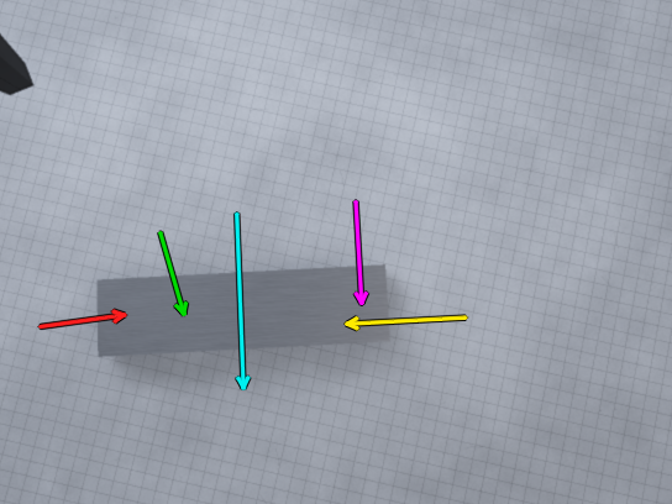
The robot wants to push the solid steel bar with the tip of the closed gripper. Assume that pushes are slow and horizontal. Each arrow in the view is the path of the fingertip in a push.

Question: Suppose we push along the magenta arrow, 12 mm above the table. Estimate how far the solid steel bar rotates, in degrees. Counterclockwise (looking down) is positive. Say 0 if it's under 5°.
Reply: -15

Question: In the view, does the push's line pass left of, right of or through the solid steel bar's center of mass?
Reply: Right of it

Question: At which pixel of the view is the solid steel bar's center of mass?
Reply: (245, 310)

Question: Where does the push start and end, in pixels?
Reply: From (355, 201) to (361, 303)
